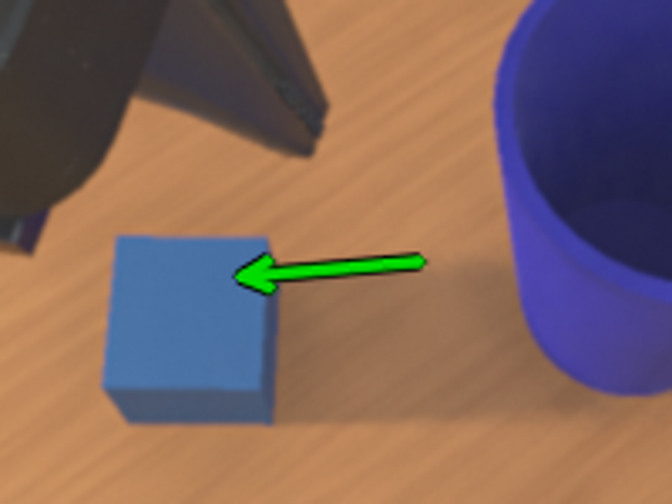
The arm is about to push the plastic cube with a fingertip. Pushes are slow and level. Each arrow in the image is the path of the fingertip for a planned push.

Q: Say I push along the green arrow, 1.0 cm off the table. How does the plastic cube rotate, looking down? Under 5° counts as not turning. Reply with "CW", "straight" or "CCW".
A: CCW

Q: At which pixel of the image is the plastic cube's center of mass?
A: (196, 332)

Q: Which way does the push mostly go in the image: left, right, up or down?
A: left
